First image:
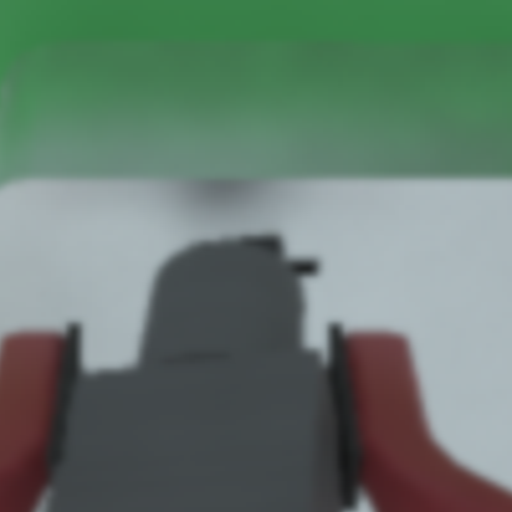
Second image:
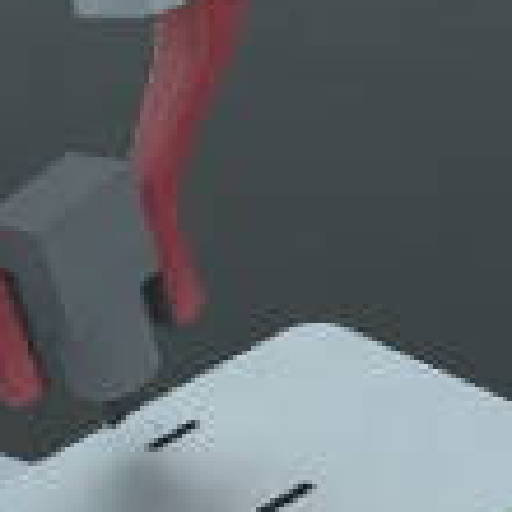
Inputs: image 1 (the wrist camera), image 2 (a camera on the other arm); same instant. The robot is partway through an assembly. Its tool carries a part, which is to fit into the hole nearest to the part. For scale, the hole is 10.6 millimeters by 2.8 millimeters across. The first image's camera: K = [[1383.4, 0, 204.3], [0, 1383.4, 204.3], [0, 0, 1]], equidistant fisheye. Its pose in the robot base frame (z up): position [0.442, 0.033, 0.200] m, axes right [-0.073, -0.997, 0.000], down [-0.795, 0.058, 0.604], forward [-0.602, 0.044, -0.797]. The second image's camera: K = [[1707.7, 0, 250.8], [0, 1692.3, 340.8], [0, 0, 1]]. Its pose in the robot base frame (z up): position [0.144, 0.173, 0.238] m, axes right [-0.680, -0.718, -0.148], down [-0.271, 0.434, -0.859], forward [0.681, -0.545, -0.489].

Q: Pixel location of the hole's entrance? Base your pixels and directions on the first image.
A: (271, 267)

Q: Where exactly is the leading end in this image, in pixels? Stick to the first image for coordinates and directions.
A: (235, 246)

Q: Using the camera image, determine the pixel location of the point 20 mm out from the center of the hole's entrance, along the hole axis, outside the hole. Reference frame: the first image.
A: (278, 397)

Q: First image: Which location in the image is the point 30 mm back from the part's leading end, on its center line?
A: (206, 463)

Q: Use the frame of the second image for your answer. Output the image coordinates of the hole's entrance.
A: (173, 435)

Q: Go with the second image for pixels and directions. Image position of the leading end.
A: (127, 411)

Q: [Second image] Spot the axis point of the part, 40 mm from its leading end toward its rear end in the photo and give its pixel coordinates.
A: (61, 211)

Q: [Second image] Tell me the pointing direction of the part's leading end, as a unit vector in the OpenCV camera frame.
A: [0.22, 0.81, 0.54]

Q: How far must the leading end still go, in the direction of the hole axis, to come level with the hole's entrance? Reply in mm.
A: 4.5 mm

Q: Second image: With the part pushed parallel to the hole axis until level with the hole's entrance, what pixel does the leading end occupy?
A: (132, 432)

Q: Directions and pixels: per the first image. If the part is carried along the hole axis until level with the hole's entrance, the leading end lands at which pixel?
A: (235, 220)

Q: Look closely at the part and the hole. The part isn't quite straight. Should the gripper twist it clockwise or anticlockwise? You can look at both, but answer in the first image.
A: clockwise

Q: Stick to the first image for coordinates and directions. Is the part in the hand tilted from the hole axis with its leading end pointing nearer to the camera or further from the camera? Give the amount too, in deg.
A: 0°

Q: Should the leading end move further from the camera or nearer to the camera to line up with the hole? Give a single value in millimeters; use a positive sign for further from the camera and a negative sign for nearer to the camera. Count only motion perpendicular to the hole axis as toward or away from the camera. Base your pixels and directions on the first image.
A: 6.7

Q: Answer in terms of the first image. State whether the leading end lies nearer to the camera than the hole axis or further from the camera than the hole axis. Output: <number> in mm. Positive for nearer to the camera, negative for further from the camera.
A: 6.7

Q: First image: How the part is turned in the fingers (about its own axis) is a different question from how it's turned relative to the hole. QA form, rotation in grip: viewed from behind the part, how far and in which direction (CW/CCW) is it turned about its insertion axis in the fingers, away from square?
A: 13° CCW

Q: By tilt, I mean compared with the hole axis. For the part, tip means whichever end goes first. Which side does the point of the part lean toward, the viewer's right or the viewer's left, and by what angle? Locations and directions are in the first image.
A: The viewer's right, 6°

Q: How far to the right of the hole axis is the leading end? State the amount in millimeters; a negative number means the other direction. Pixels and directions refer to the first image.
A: -3.6

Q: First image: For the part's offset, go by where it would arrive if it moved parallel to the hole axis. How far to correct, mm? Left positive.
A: -3.6 mm
